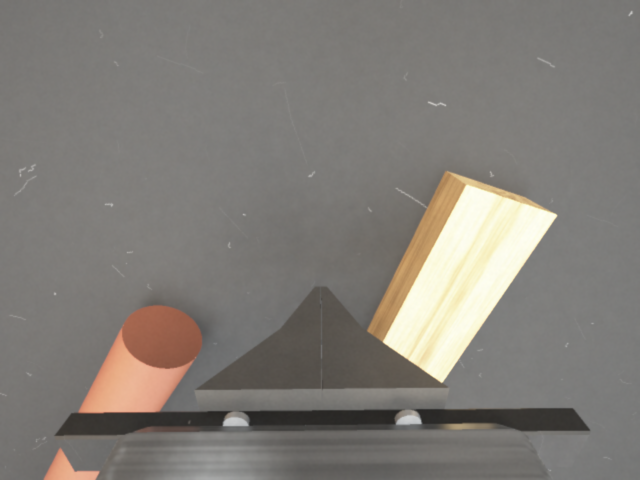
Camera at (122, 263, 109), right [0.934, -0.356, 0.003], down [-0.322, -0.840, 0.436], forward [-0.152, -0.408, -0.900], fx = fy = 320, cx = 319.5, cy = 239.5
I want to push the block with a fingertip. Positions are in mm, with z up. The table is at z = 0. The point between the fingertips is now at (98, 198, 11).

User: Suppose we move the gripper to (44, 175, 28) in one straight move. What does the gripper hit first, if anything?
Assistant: Nothing

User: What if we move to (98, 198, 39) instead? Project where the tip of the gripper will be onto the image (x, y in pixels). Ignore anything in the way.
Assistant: (321, 349)
